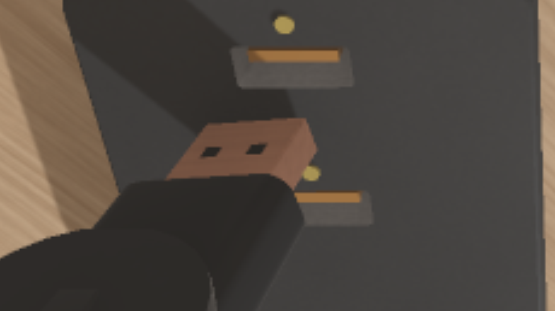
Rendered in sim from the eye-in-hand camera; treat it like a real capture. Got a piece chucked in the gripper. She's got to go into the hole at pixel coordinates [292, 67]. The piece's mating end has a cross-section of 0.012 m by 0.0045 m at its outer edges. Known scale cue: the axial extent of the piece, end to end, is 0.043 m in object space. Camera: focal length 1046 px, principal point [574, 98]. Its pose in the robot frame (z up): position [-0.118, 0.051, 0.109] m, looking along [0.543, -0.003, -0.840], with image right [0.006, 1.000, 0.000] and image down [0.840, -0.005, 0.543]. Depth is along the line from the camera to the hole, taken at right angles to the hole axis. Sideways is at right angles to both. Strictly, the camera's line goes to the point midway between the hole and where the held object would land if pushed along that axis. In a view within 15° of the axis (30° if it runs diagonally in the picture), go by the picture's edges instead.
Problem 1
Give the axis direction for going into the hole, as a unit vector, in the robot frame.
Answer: [0.00, 0.00, -1.00]
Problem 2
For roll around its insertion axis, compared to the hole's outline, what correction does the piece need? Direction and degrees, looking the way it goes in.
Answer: Clockwise 10.1°
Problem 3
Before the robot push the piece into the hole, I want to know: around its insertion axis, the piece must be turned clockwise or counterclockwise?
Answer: Clockwise
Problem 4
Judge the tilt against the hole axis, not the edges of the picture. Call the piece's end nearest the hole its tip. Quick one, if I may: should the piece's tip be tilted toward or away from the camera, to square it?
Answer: Away
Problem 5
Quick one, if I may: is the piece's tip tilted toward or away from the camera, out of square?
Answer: Toward
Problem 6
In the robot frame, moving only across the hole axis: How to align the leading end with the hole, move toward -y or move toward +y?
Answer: +y
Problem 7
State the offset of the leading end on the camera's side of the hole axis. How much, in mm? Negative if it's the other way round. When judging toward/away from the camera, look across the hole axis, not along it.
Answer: -9.4
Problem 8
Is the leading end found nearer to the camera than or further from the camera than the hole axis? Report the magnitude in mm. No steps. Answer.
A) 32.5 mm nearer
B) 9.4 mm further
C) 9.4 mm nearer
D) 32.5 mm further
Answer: B
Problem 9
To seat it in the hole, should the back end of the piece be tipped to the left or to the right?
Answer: right
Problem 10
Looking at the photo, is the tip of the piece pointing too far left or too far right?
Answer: It's pointing too far right.
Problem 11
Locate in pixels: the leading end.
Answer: [262, 136]
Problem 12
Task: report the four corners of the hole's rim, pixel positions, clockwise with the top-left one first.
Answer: [229, 47], [348, 46], [354, 87], [238, 87]
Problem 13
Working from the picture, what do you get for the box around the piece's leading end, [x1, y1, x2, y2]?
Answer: [206, 116, 318, 156]
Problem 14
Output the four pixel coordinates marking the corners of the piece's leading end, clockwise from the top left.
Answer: [206, 123], [305, 116], [318, 149], [220, 156]
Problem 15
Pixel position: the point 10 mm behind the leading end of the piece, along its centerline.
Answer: [224, 193]
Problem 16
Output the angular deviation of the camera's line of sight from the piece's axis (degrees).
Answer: 43.4
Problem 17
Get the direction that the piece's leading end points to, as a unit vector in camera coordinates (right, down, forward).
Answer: [0.15, -0.55, 0.82]
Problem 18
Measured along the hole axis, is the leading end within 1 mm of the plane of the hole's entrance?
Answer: Yes
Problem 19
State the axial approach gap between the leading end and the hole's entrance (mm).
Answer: 1.0
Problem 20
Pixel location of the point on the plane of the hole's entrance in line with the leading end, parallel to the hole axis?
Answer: [264, 131]
